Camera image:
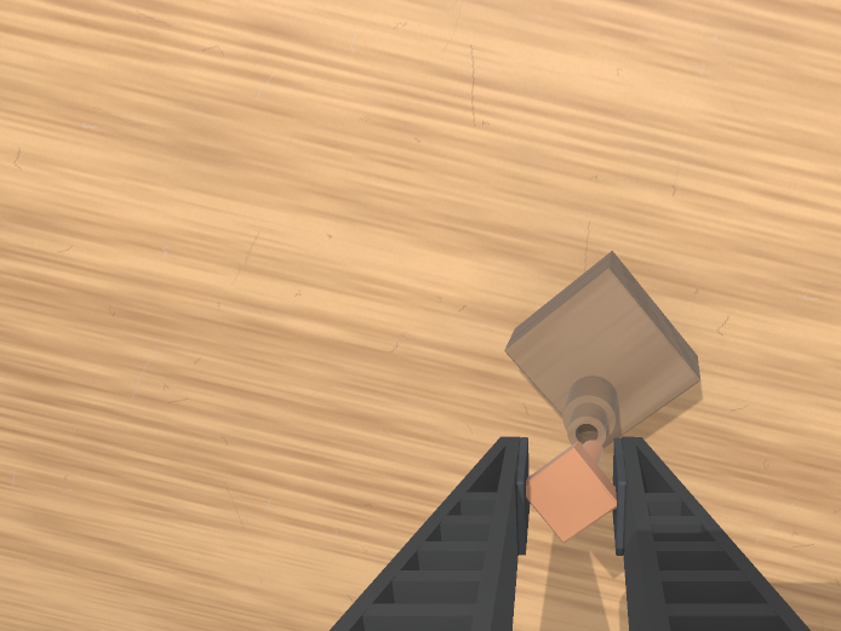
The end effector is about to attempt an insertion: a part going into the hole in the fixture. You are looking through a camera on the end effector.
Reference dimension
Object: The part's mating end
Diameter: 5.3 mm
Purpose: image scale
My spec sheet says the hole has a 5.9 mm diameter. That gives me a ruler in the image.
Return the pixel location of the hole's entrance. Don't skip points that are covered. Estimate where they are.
(586, 434)
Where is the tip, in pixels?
(592, 450)
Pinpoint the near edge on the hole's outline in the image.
(588, 423)
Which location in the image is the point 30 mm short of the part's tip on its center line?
(569, 495)
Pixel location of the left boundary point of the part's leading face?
(582, 447)
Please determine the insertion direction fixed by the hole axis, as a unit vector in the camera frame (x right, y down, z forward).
[0.08, -0.44, 0.90]
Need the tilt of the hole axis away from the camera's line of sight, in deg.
26°
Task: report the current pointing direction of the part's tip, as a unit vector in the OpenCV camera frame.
[0.18, -0.29, 0.94]
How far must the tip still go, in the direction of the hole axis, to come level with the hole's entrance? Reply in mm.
13 mm
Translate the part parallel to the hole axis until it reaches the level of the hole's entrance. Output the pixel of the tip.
(596, 427)
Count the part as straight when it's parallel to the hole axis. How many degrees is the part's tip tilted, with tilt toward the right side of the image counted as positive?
7°
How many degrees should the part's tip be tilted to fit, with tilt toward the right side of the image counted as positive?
-7°
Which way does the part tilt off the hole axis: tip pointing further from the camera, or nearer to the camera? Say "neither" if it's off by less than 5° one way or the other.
Further
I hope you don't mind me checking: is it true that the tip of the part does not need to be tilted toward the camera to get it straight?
No
